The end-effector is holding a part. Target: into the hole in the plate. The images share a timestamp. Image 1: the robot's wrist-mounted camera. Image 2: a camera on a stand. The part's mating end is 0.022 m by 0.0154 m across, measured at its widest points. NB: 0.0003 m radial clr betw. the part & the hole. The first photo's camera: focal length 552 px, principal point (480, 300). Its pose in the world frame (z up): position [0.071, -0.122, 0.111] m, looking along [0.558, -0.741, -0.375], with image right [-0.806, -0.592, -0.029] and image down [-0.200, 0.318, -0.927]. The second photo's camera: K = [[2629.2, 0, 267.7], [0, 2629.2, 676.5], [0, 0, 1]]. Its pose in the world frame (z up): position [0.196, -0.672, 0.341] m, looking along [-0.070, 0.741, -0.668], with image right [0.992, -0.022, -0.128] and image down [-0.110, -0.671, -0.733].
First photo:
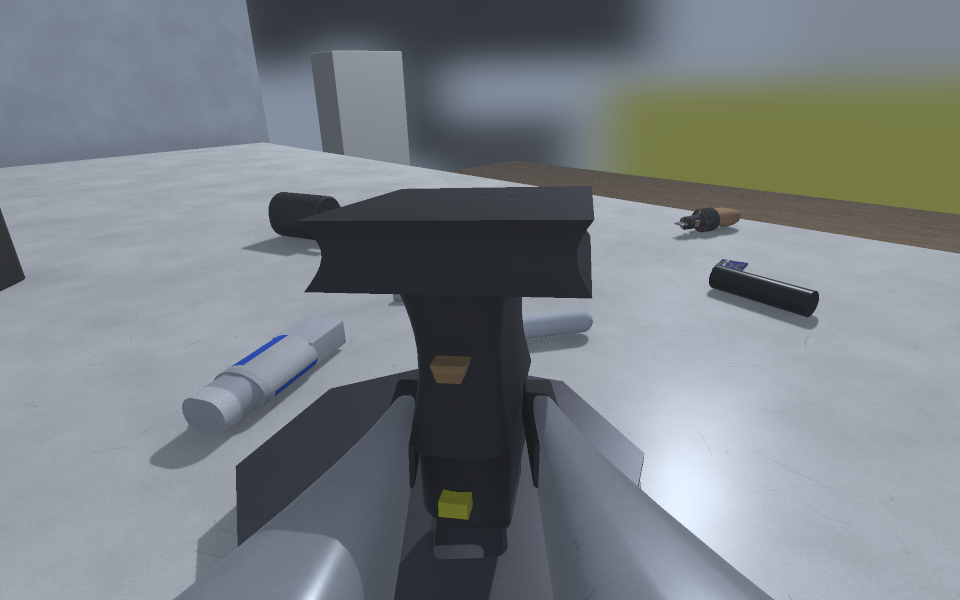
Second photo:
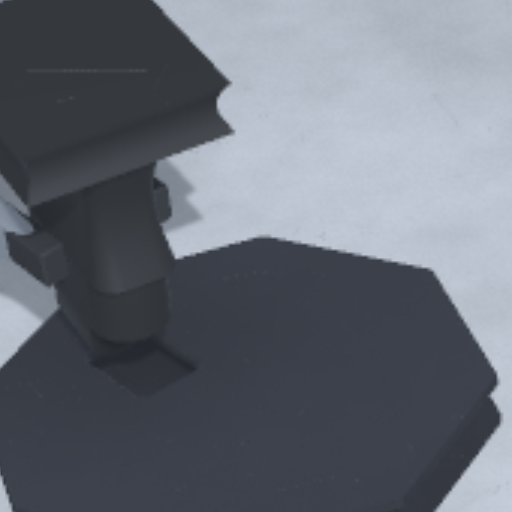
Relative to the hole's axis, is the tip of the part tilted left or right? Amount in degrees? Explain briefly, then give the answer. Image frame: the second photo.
Tip at (107, 318)
50 mm back along its center line: (79, 123)
If it were straight, that would be at (66, 114)
The difference has a component of 11.9 px right
At about 4.94 px/mm, that's 11.9 / 4.94 = 2.4 mm
Its top leans asin(2.4 / 50) = 3° that way, so its tip points left
So: left, 3 degrees
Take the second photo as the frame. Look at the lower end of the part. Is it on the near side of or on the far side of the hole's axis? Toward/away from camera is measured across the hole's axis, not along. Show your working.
The second photo: tip at (107, 318), hole at (141, 359)
The first photo: tip at (482, 496), hole at (468, 517)
Let g be the gap along the axis, d the offset away from the second photo's camera, and s the offset to the right in the second photo
s ≈ -5.5 mm
In the second photo it looks 10.2 mm out along the axis: 0.82 g + 0.57 d = 10.2
In the first photo it looks 4.2 mm out along the axis: 0.73 g - 0.58 d + 0.36 s = 4.2
Solving: g = 10.6 mm, d = 2.7 mm
So: far side
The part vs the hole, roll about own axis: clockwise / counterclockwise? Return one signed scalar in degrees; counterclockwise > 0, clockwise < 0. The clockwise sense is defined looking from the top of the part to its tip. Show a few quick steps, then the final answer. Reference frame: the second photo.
Across its tip, its midline runs from (77, 329) to (138, 306)
Matched to the hole, that would run from (80, 332) to (134, 303)
So it's rolled about 11° clockwise
So: -11
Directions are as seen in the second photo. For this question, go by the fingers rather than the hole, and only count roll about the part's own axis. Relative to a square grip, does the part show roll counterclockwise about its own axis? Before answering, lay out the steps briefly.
Across its tip, its midline runs from (77, 329) to (138, 306)
Square in the fingers, that would run from (80, 332) to (134, 303)
So it's rolled about 11° clockwise
So: no
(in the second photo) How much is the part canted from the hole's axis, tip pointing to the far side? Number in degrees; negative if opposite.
5
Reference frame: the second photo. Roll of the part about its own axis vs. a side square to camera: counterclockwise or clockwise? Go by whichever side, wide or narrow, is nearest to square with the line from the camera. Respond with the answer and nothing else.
counterclockwise
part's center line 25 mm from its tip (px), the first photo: (478, 395)
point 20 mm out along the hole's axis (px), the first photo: (465, 448)
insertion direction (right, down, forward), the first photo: [0.03, 0.93, 0.37]
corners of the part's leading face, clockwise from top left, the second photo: (56, 303), (117, 281), (159, 332), (97, 356)
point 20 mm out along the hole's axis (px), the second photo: (126, 283)
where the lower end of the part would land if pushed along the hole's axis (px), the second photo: (115, 358)
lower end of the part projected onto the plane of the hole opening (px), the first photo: (483, 532)
